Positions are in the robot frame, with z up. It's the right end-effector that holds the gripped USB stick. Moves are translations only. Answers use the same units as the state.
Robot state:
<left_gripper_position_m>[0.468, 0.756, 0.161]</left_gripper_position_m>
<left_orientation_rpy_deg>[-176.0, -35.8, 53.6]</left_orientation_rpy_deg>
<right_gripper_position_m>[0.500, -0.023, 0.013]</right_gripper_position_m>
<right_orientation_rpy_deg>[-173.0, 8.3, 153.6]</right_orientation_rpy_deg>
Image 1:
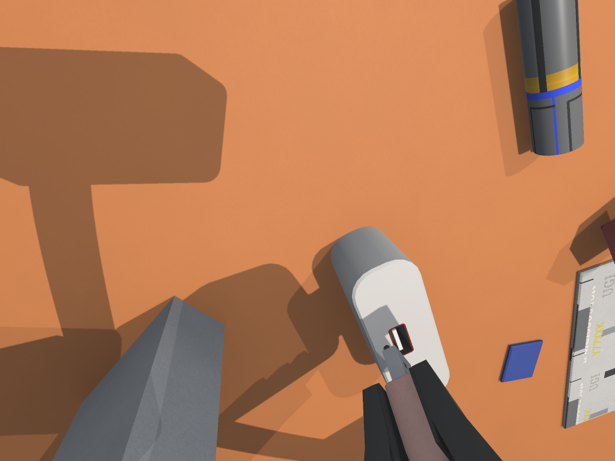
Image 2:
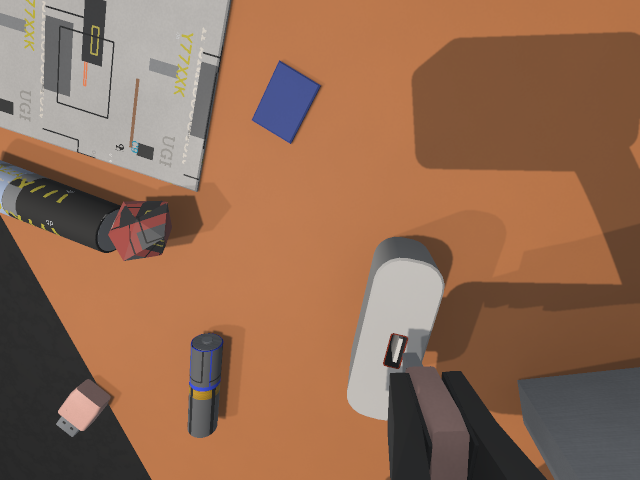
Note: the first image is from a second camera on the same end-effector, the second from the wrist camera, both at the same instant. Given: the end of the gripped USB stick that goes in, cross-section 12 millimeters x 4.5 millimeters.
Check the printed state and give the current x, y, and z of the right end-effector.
[0.500, -0.023, 0.013]

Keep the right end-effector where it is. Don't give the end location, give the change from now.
[0.000, 0.000, 0.000]

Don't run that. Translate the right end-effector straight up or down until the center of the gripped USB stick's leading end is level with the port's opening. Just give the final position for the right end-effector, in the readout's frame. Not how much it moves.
[0.500, -0.023, 0.007]
